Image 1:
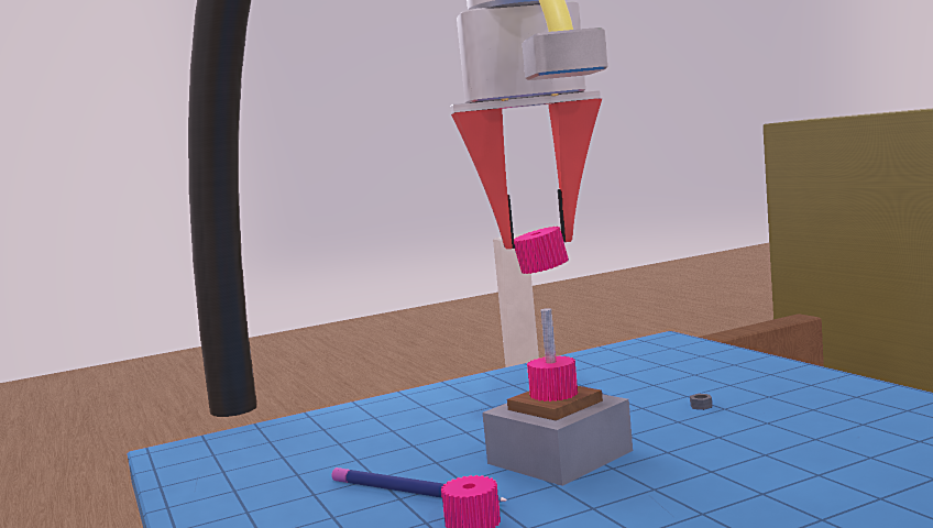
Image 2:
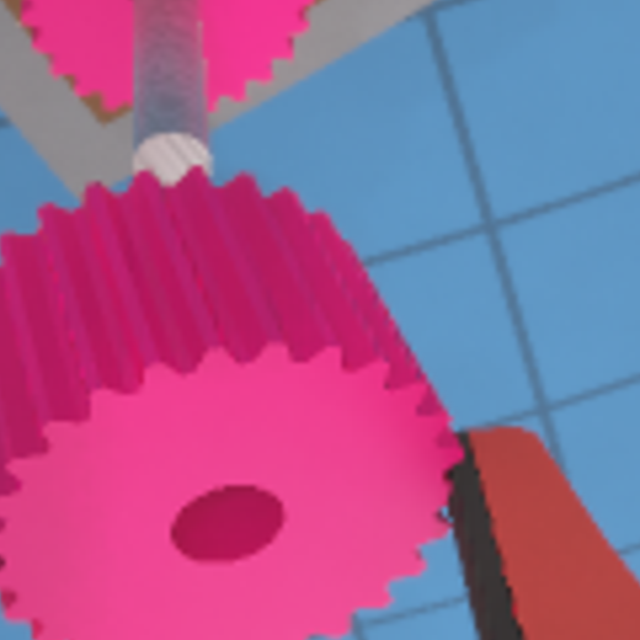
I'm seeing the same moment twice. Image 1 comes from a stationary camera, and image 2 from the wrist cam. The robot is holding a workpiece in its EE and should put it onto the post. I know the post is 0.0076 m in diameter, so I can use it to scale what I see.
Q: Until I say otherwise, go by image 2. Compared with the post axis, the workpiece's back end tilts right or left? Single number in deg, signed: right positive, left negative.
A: 11
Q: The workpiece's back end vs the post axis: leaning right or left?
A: right
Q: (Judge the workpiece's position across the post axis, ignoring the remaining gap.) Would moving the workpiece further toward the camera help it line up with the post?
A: No
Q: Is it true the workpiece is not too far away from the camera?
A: Yes
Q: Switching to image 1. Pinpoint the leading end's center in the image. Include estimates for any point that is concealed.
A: (545, 266)
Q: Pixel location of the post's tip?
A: (546, 309)
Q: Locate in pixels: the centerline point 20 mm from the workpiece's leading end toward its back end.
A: (537, 238)
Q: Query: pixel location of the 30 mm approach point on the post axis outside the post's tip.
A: (542, 267)
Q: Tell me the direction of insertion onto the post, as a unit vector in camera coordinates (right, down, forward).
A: [0.10, 0.99, 0.14]
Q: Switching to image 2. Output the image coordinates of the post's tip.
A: (171, 165)
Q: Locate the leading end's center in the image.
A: (159, 337)
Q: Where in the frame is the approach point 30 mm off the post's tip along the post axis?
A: (178, 348)
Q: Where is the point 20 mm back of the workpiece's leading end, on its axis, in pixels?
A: (215, 492)
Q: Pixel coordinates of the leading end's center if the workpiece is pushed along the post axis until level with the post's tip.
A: (155, 146)
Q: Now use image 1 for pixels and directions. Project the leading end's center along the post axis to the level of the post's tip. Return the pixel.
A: (549, 309)
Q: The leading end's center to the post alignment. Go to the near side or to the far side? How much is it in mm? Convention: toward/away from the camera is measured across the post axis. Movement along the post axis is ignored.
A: far side, 2 mm
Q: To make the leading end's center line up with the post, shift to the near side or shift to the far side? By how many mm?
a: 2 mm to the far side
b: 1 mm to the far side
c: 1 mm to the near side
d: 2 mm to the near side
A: a
